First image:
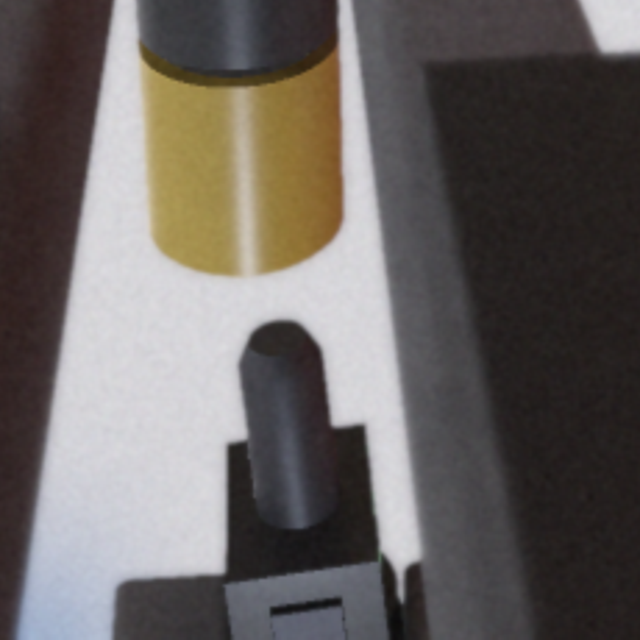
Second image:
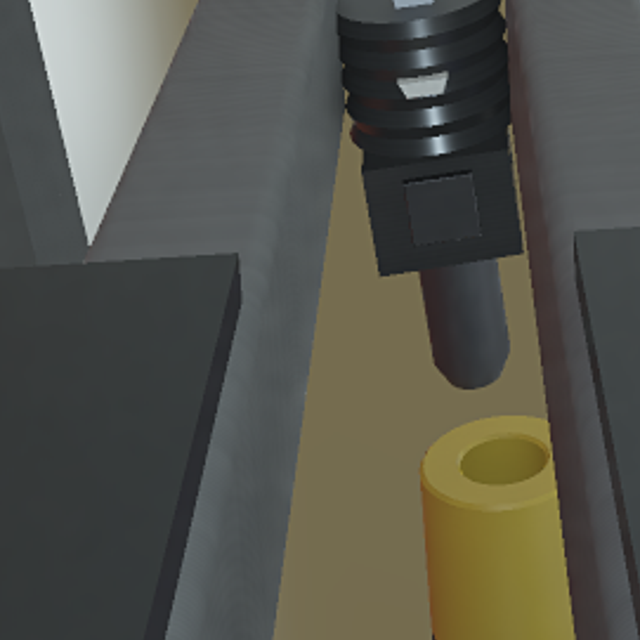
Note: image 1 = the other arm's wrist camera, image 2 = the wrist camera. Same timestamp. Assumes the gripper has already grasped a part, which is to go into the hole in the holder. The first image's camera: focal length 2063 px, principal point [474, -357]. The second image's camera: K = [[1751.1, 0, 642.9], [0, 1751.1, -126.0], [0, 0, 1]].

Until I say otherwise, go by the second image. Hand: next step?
Swing the part's tail end 5 deg right, pivoting on its leading end. Shift the part 2.2 mm right and 1.8 mm farther from the camera. Then guide it straight in.
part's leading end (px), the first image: [277, 336]
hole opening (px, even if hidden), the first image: [247, 221]
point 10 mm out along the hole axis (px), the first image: [251, 320]
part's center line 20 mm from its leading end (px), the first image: [303, 529]
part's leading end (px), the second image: [475, 374]
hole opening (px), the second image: [503, 458]
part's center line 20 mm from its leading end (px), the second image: [445, 188]
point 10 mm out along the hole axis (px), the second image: [497, 367]
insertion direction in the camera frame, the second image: [0.04, 0.97, 0.24]
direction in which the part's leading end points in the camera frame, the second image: [0.11, 0.95, 0.28]
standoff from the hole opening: 10.5 mm
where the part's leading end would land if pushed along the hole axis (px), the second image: [481, 470]
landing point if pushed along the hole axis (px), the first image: [273, 231]
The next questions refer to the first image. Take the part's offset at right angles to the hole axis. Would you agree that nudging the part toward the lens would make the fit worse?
Yes
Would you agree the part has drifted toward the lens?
Yes
